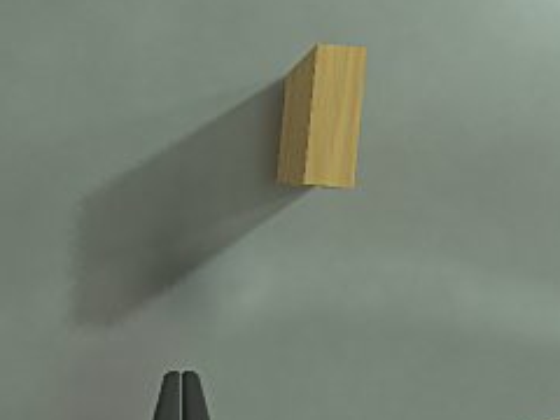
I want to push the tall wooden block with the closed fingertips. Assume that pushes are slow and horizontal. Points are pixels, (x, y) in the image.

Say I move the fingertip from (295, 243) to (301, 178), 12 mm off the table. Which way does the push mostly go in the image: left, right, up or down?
up

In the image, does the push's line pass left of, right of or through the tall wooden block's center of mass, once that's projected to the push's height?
Through it

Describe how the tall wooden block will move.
It slides along with almost no turn.
